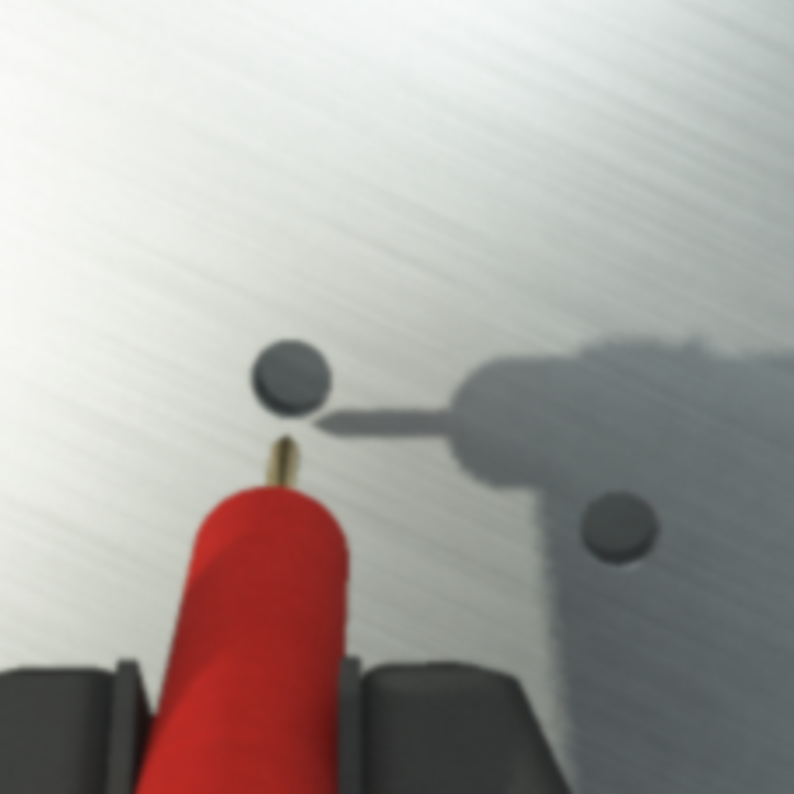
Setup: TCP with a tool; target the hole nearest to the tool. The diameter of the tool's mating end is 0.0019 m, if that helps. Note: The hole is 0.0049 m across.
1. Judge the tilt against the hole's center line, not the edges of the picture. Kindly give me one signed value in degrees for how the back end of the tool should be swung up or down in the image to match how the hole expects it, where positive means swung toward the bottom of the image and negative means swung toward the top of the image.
-5.9°

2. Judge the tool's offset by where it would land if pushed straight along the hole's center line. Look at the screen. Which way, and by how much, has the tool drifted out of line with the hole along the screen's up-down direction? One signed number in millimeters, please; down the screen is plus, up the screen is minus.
+3.1 mm

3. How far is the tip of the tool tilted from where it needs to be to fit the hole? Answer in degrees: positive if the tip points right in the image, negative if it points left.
-4.2°
